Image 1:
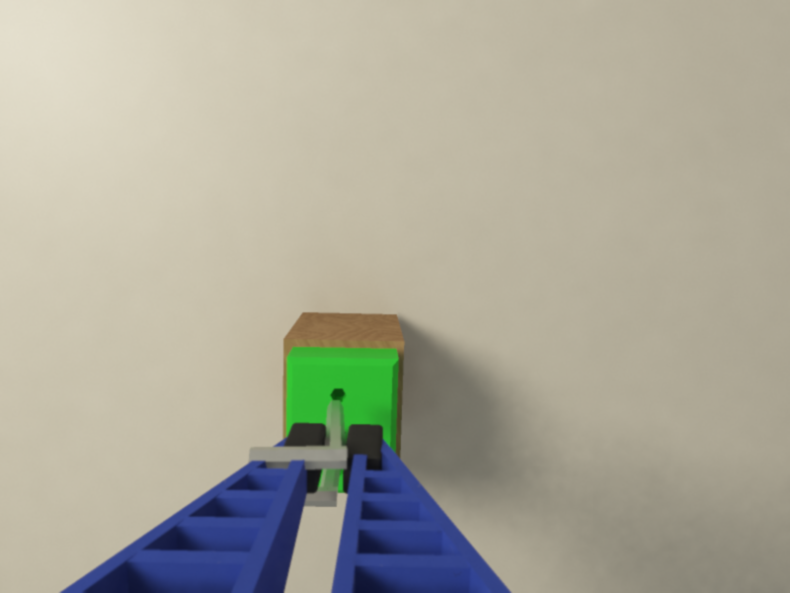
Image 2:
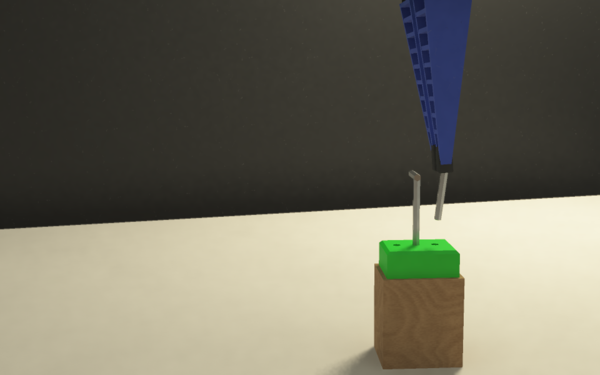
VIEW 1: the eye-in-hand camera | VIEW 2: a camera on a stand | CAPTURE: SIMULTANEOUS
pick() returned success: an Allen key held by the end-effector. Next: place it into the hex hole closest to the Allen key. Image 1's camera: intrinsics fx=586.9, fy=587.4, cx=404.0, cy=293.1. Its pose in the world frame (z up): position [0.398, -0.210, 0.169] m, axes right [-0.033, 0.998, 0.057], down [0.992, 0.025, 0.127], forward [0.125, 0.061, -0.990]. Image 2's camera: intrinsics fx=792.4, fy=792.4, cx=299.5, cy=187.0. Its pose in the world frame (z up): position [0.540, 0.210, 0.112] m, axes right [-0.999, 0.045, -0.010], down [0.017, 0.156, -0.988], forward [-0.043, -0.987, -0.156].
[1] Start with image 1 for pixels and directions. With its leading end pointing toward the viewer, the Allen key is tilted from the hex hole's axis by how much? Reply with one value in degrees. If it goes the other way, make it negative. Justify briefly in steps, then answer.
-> Leading end at (335, 406)
30 mm back along its center line: (335, 438)
If it were straight, that would be at (326, 454)
The difference has a component of 16.6 px toward the viewer
At about 4.78 px/mm, that's 16.6 / 4.78 = 3.5 mm
Its tail end leans asin(3.5 / 30) = 7° that way, so its leading end points away from the viewer
Answer: -7
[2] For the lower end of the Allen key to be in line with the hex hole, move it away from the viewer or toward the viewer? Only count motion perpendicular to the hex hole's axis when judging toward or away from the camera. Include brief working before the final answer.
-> Image 1: leading end at (335, 406), hex hole at (338, 395)
Image 2: leading end at (437, 219), hex hole at (434, 244)
Let g be the gap along the axis, d the offset away from image 1's camera, and s the offset to the right in image 1
s ≈ -0.2 mm
In image 1 it looks 3.0 mm out along the axis: 0.3 g + 0.95 d = 3.0
In image 2 it looks 13.7 mm out along the axis: 0.97 g - 0.01 d - 0.22 s = 13.7
Solving: g = 14.1 mm, d = -1.3 mm
Answer: Away
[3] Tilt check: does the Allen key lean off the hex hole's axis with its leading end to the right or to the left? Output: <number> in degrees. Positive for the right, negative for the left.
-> -2
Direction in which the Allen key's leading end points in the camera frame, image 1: [-0.12, -0.02, 0.99]
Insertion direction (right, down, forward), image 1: [-0.06, -0.13, 0.99]
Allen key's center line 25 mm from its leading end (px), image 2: (443, 175)
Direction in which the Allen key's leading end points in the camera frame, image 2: [-0.10, 0.97, 0.21]
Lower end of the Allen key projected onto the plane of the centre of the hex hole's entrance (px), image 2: (437, 244)
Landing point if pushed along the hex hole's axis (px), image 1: (338, 390)
